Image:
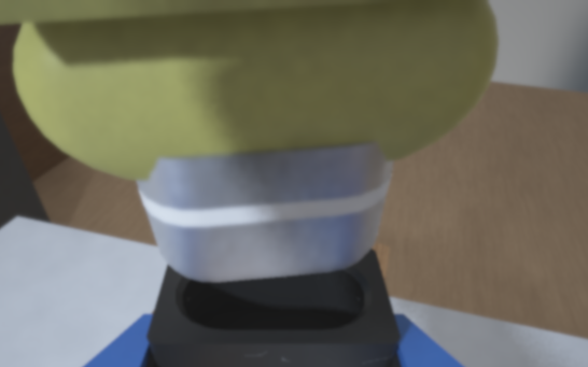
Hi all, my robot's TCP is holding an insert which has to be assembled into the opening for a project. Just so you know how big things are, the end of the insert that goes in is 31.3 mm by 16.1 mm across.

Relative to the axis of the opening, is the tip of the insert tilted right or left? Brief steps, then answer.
Tip at [268, 241]
20 mm back along its center line: [262, 91]
If it were straight, that would be at [267, 89]
The difference has a component of 5.2 px left
At about 9.26 px/mm, that's 5.2 / 9.26 = 0.6 mm
Its tail end leans asin(0.6 / 20) = 2° that way, so its tip points right
=> Right
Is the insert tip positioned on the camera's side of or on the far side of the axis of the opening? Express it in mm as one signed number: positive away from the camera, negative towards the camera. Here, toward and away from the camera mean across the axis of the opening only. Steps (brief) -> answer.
Tip at [268, 241], opening at [273, 289]
Gap along the axis ≈ 11.6 mm
Pushed straight in, it lands at [269, 297]
Its miss has a component of 8.3 px towards the camera
Scale that way ≈ 4.02 px/mm
Offset = 8.3 / 4.02 = 2.1 mm
=> -2.1
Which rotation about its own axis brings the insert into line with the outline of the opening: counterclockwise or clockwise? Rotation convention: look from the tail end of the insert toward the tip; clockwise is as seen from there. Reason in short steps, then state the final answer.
Across its tip, its midline runs from [168, 250] to [366, 232]
Matched to the opening, that would run from [170, 243] to [368, 239]
So it's rolled about 6° counterclockwise
=> Clockwise
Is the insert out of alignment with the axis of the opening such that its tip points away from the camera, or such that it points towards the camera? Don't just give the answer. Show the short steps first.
Tip at [268, 241]
20 mm back along its center line: [262, 91]
If it were straight, that would be at [267, 89]
The difference has a component of 2.7 px towards the camera
At about 3.09 px/mm, that's 2.7 / 3.09 = 0.9 mm
Its tail end leans asin(0.9 / 20) = 3° that way, so its tip points away from the camera
=> Away
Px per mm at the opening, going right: 5.8
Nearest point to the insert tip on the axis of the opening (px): [273, 233]
